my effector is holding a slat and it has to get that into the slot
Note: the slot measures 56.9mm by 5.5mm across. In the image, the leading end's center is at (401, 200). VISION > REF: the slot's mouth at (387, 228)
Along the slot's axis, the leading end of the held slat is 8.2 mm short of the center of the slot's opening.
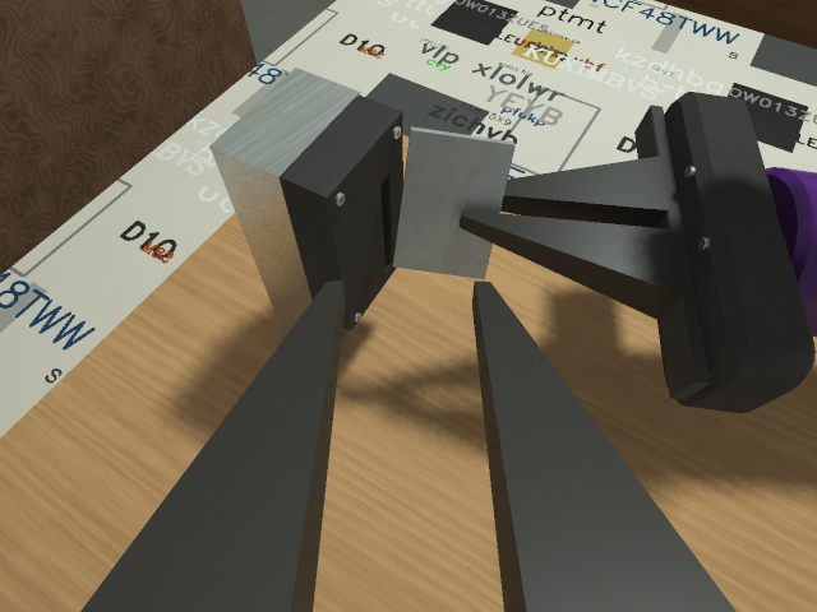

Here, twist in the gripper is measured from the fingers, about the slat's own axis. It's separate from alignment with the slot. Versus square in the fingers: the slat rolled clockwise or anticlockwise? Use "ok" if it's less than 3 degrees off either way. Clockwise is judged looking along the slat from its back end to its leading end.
Clockwise

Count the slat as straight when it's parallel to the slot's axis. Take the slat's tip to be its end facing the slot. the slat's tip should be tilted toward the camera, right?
no

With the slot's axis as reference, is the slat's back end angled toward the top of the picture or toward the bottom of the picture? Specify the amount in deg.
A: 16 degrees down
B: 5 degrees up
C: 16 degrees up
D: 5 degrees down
C

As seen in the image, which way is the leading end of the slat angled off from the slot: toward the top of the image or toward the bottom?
bottom

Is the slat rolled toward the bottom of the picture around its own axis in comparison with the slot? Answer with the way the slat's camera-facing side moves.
No

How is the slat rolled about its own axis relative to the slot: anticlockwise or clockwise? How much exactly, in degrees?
28 degrees clockwise

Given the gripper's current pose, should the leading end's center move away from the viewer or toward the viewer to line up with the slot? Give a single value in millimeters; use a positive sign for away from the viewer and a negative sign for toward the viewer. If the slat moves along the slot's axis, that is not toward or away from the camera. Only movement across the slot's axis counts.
+20

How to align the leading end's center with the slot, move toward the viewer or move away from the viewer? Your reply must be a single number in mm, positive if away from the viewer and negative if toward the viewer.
+20

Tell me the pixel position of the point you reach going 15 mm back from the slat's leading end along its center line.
(439, 206)

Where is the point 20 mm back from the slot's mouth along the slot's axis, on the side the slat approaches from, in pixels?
(428, 246)

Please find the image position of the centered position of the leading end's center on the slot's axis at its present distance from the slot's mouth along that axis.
(404, 235)

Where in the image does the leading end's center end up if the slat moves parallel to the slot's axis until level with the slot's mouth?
(383, 193)

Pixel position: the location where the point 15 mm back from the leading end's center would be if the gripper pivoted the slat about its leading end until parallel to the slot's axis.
(434, 215)
